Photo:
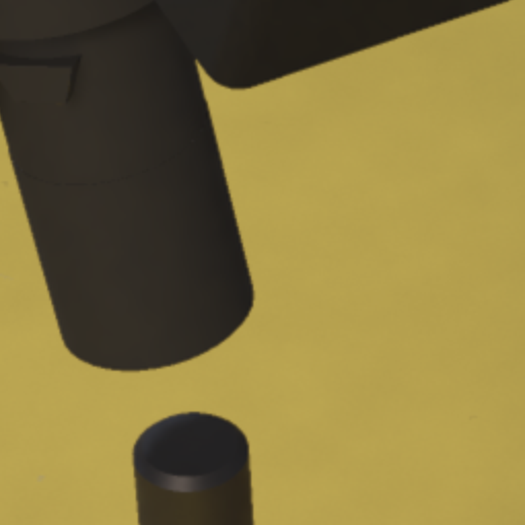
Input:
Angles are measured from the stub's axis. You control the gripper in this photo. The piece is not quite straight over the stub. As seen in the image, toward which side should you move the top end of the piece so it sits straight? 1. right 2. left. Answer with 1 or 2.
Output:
1
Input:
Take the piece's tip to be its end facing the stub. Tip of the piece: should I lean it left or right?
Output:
Left.
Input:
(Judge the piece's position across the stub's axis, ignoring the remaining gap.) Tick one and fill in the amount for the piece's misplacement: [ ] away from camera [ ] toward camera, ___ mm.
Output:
Toward camera, 1 mm
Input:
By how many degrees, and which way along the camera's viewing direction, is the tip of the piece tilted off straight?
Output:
7° toward the camera
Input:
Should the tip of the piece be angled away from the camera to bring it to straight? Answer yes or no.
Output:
yes
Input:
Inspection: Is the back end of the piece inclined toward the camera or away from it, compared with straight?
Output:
The back end is inclined 7° away from the camera.
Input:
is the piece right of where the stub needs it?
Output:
no
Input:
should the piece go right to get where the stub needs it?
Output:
yes
